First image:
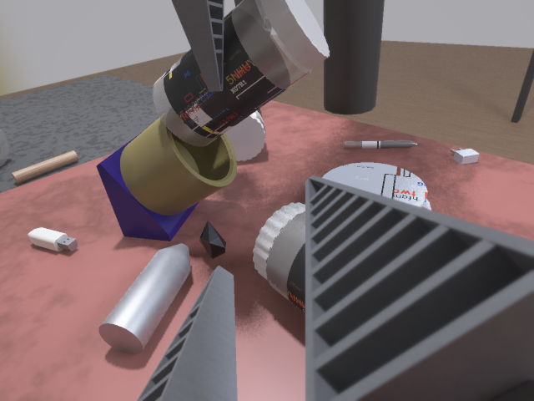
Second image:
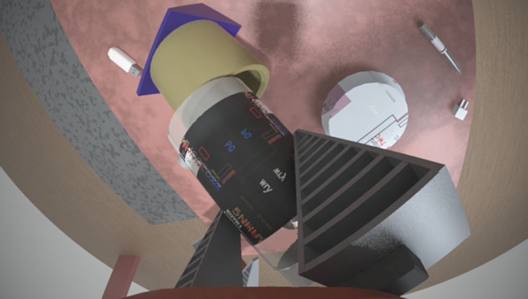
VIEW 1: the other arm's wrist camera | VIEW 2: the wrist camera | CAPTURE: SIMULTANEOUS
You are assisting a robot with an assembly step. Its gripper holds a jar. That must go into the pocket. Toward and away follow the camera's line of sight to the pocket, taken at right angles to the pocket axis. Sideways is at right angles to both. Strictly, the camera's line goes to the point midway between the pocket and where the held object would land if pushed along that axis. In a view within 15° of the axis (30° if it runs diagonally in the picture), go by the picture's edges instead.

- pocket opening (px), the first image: (204, 144)
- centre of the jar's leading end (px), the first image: (183, 113)
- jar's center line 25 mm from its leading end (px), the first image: (207, 94)
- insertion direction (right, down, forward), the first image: [-0.77, 0.40, 0.50]
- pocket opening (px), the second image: (231, 104)
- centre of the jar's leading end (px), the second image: (206, 111)
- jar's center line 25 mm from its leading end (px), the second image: (231, 142)
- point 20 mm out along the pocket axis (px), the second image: (249, 125)
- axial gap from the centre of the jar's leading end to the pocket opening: 2.5 mm
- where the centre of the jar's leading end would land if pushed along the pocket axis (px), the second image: (203, 108)
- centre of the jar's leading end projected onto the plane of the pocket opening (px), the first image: (181, 115)
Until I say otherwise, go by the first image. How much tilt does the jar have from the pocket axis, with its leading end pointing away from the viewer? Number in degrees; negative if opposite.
0
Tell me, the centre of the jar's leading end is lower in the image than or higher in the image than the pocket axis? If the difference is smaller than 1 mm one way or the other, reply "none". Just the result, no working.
higher
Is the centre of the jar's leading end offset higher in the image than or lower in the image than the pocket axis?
higher
